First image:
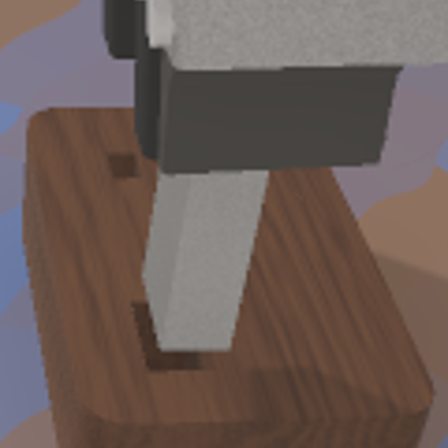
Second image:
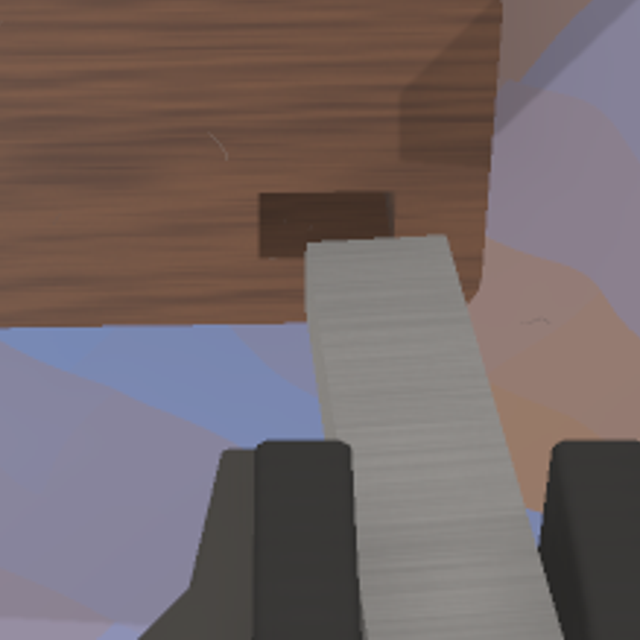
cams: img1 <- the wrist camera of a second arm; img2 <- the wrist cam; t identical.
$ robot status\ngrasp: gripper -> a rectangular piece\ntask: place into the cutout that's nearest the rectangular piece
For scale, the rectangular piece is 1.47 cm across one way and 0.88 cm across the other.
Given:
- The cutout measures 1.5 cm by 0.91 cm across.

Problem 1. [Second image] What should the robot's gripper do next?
Swing the rectangular piece's back end 4° to the left, pivoting on its tip. Shift the rectangular piece 4.6 mm to the left. Then push it straight in.
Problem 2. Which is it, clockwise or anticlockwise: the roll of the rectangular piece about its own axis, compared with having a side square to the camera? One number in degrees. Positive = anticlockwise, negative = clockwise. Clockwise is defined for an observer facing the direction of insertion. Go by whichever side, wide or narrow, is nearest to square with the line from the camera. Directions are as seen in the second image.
-11
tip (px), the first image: (184, 311)
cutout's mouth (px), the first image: (172, 335)
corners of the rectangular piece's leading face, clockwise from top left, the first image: (142, 275), (208, 275), (229, 349), (160, 350)
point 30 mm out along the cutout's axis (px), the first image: (198, 143)
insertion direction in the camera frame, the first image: [-0.08, 0.72, 0.69]
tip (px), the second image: (375, 272)
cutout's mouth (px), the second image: (326, 225)
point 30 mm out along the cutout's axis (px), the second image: (344, 443)
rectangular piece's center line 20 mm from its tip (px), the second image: (406, 417)
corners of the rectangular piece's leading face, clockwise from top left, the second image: (306, 242), (445, 234), (442, 301), (305, 309)
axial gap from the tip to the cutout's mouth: 7.6 mm
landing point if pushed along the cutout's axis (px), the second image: (369, 224)
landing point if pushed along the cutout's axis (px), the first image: (178, 357)
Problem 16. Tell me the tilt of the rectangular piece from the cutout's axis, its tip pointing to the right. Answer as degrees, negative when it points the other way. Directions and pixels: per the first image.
-2
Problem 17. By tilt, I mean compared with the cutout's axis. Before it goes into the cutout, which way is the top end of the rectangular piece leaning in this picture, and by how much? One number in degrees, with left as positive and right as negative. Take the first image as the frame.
-2°
